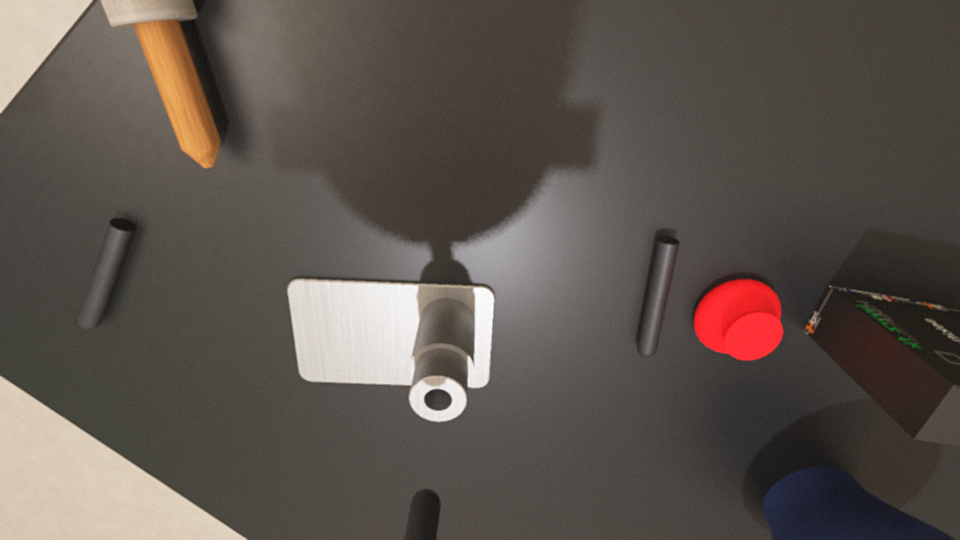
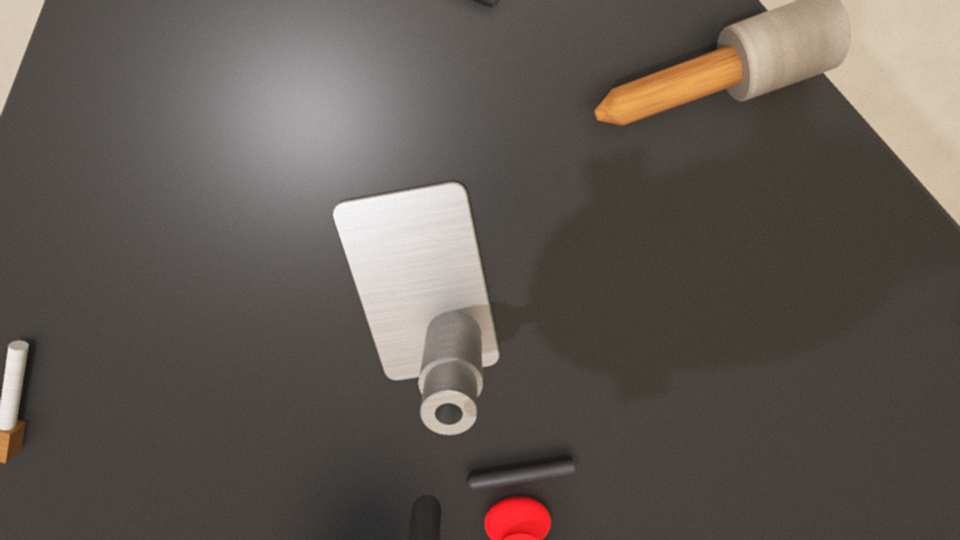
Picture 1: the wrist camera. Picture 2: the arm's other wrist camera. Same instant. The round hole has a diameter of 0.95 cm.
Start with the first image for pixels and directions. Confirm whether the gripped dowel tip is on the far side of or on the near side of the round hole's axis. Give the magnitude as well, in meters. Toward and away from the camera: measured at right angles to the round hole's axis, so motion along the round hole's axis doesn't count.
far side, 0.005 m

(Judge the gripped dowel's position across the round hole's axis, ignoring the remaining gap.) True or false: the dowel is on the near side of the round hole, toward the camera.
False
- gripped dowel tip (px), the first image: (427, 493)
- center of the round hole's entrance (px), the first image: (438, 399)
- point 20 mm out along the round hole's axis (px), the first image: (432, 445)
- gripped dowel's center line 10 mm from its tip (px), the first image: (422, 524)
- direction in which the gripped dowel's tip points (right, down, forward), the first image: [0.03, -0.42, 0.91]
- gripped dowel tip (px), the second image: (427, 498)
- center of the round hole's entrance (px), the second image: (448, 414)
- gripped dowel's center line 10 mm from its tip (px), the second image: (424, 530)
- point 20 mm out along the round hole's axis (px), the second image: (445, 460)
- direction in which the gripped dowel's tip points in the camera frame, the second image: [-0.04, -0.41, 0.91]
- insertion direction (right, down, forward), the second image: [-0.02, -0.44, 0.90]
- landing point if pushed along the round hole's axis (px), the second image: (435, 415)
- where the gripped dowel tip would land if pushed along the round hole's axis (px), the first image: (437, 410)
